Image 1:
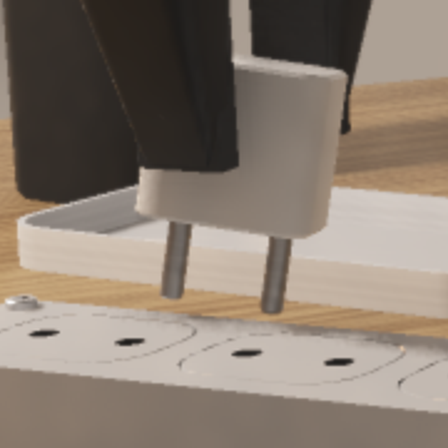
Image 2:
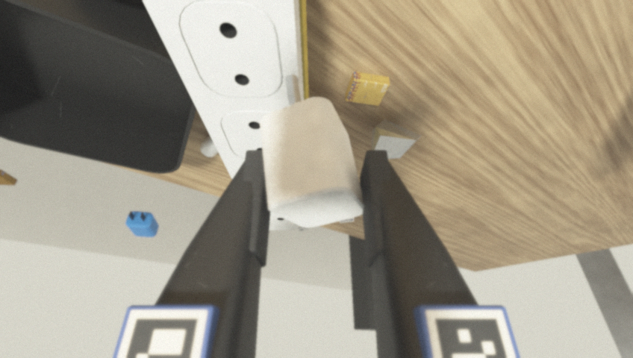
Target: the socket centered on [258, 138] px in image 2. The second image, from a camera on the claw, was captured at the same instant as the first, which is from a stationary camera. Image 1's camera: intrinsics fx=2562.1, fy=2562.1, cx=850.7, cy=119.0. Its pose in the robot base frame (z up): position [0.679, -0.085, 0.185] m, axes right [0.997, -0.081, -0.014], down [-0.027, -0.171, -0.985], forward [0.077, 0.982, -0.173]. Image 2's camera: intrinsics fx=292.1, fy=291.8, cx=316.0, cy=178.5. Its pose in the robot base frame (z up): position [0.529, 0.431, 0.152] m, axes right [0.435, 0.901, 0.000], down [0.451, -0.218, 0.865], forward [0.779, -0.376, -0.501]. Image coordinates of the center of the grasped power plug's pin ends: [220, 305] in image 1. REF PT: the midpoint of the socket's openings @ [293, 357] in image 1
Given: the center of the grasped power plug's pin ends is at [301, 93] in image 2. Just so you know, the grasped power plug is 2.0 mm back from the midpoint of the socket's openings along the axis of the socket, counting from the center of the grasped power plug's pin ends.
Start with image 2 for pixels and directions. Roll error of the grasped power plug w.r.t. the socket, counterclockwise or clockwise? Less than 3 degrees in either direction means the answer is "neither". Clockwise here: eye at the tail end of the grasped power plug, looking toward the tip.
Counterclockwise

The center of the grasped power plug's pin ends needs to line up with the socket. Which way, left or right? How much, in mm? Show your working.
Tip at [301, 93], socket at [258, 138]
Gap along the axis ≈ 2.0 mm
Pushed straight in, it lands at [301, 89]
Its miss has a component of 38.3 px right
Scale that way ≈ 2.4 px/mm
Offset = 38.3 / 2.4 = 16.0 mm
=> 16.0 mm left

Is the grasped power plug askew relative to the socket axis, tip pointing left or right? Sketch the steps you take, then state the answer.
Tip at [301, 93]
30 mm back along its center line: [313, 164]
If it were straight, that would be at [299, 160]
The difference has a component of 15.8 px right
At about 3.03 px/mm, that's 15.8 / 3.03 = 5.2 mm
Its tail end leans asin(5.2 / 30) = 10° that way, so its tip points left
=> Left

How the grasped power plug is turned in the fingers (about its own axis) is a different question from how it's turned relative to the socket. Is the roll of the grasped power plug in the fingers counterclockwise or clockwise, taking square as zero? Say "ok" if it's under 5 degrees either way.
Counterclockwise

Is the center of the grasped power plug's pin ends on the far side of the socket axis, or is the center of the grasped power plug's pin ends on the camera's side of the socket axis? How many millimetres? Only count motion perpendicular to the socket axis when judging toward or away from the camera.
33.1 mm to the camera's side

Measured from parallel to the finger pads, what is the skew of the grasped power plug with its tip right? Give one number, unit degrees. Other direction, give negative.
-9

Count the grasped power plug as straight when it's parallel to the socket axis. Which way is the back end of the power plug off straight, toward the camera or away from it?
Away from the camera, by 5°.

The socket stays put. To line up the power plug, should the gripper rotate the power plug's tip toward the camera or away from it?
Rotate the tip 5° away from the camera.
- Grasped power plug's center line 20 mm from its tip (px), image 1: [235, 200]
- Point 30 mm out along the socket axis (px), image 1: [284, 191]
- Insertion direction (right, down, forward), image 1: [0.01, 0.98, 0.17]
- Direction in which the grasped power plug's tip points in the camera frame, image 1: [-0.15, 0.99, 0.07]
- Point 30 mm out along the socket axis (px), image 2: [251, 196]
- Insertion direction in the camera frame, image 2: [0.00, -0.87, 0.50]
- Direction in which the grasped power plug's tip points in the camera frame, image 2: [-0.16, -0.91, 0.39]
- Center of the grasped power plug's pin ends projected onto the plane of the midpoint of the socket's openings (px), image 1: [221, 315]

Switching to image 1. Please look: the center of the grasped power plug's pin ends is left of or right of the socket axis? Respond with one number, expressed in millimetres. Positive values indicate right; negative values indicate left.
-12.3

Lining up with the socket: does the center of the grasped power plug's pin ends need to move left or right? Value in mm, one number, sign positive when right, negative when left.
12.3
